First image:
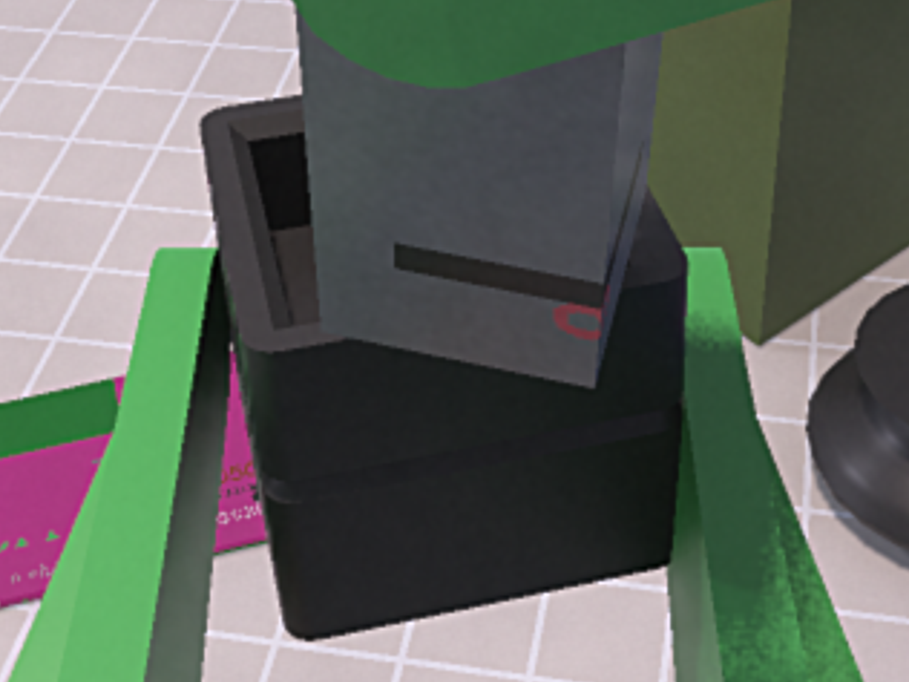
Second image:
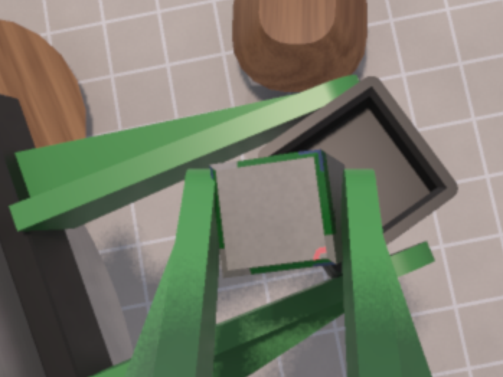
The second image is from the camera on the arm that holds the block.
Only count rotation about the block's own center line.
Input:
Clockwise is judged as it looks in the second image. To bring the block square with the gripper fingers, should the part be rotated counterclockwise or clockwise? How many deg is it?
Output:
clockwise, 8°
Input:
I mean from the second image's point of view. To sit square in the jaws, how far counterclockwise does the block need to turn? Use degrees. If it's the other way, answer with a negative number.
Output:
-8
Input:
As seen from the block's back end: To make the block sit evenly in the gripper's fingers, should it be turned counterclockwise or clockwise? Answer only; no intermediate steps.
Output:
clockwise
